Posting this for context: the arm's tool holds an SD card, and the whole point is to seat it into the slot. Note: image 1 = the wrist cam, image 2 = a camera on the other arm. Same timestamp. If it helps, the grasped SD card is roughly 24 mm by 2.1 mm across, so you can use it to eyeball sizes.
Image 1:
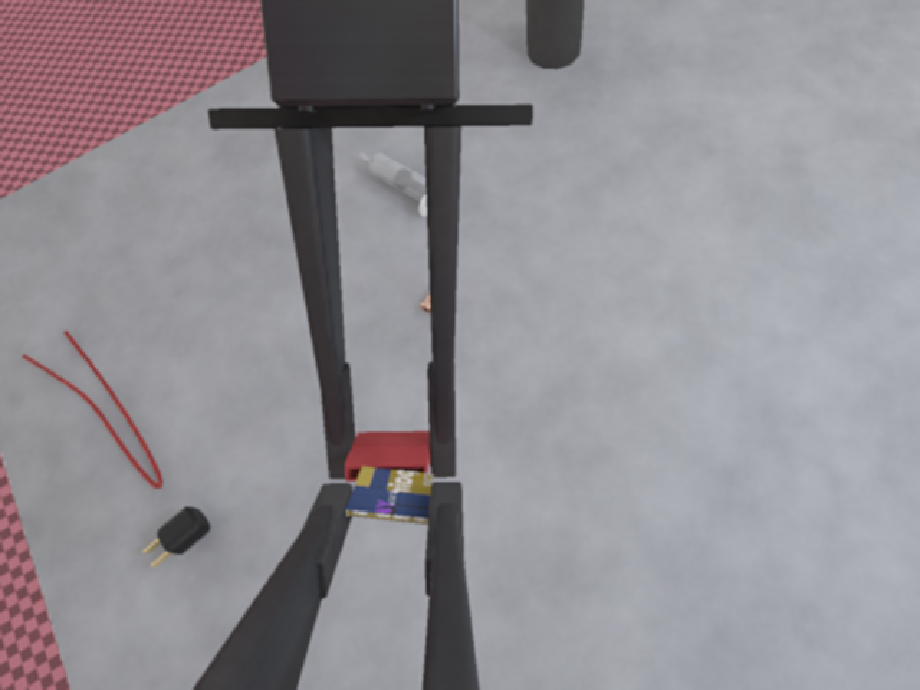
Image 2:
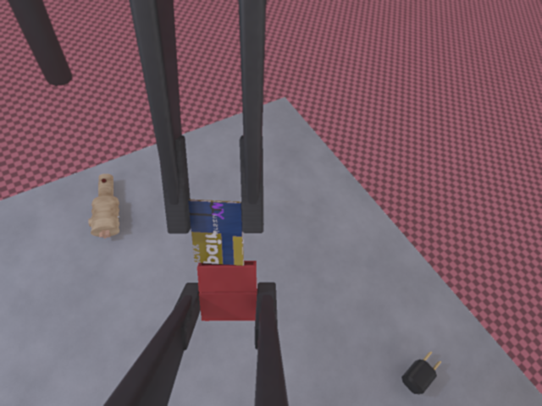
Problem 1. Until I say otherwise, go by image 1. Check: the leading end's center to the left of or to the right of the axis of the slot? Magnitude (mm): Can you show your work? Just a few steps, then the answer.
Leading end at [397, 473], slot at [386, 473]
Gap along the axis ≈ 0.2 mm
Pushed straight in, it lands at [397, 472]
Its miss has a component of 11.1 px to the right
Scale that way ≈ 2.97 px/mm
Offset = 11.1 / 2.97 = 3.7 mm
Answer: 3.7 mm right
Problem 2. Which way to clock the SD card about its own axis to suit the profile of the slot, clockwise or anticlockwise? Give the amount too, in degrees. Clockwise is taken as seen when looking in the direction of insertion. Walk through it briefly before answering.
Across its leading end, its midline runs from [362, 469] to [433, 477]
Matched to the slot, that would run from [362, 473] to [433, 472]
So it's rolled about 8° clockwise
Answer: 8 degrees anticlockwise
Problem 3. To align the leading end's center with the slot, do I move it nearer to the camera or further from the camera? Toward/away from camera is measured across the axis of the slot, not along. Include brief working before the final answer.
Image 1: leading end at [397, 473], slot at [386, 473]
Image 2: leading end at [219, 262], slot at [227, 263]
Let g be the gap along the axis, d the offset away from image 1's camera, and s the offset to the right in image 1
s ≈ 3.7 mm
In image 1 it looks -0.8 mm out along the axis: 0.43 g + 0.9 d - 0.02 s = -0.8
In image 2 it looks 0.5 mm out along the axis: 0.87 g + 0.46 d + 0.18 s = 0.5
Solving: g = 0.3 mm, d = -1.0 mm
Answer: further
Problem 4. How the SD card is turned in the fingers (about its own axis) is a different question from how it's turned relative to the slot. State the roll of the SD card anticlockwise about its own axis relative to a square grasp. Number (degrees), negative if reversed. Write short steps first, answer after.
Across its leading end, its midline runs from [362, 469] to [433, 477]
Square in the fingers, that would run from [362, 473] to [433, 472]
So it's rolled about 8° clockwise
Answer: -8
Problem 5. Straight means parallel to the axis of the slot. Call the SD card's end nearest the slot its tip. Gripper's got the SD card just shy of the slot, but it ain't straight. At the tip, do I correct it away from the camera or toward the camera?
Toward
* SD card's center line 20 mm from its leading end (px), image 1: [391, 499]
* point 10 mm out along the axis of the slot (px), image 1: [383, 486]
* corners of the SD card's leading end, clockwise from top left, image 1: [362, 466], [433, 474], [432, 480], [361, 472]
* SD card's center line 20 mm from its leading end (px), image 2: [216, 225]
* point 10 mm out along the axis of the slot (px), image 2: [226, 244]
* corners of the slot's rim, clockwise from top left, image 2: [201, 261], [253, 261], [253, 265], [199, 265]
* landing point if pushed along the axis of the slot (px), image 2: [219, 263]
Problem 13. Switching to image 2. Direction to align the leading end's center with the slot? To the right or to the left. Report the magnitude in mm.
3.8 mm right
